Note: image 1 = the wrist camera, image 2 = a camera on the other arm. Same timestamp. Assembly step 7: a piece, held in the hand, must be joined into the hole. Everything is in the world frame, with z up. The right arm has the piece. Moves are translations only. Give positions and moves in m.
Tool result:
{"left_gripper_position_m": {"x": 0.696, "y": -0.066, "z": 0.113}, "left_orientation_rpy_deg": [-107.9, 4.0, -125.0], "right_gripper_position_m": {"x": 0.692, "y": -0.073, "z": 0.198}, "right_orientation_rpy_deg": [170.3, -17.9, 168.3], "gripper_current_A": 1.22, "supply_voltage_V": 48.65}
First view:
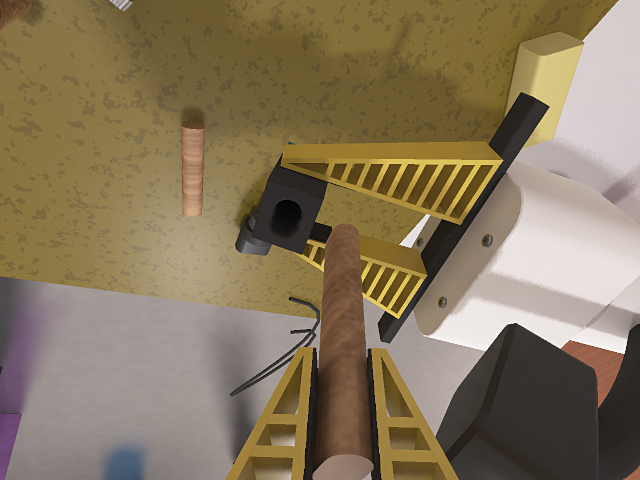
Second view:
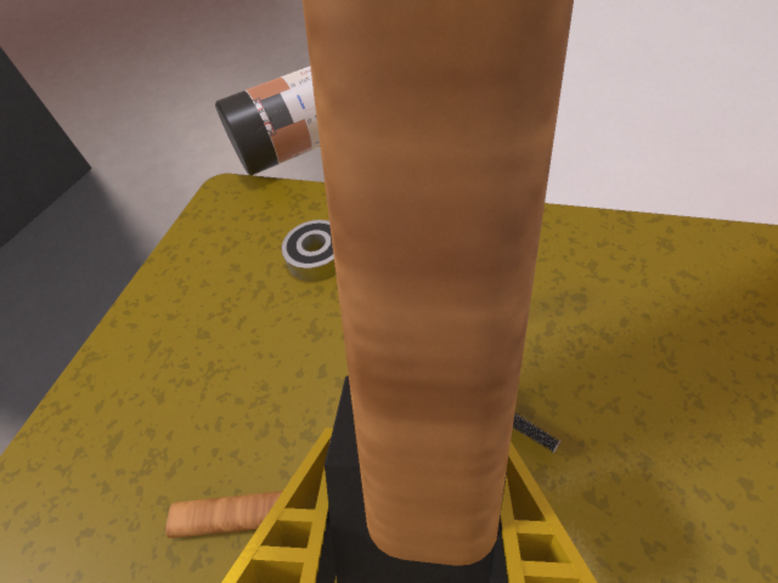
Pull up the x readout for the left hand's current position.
0.696 m
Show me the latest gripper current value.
1.22 A
